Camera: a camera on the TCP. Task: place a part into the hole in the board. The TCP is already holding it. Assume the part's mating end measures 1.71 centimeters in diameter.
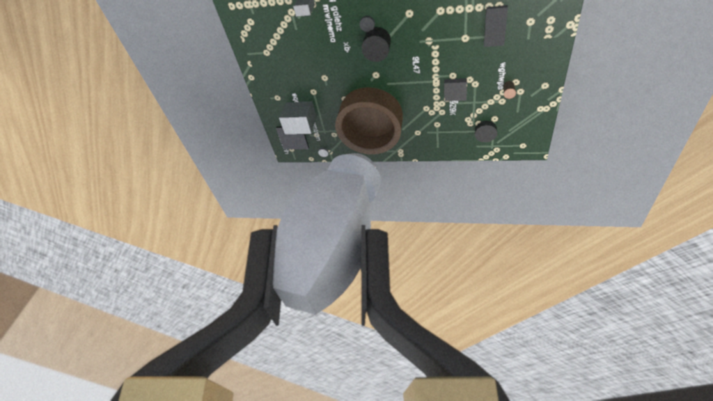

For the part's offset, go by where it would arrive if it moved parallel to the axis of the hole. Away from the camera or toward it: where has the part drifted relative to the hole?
Away from it

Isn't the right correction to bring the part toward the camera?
Yes

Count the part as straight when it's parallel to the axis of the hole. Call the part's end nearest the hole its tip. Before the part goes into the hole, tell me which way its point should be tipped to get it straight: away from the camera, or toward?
Away

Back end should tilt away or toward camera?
toward

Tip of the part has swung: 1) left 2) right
2

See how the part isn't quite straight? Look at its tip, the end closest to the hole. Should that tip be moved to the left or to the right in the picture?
Left
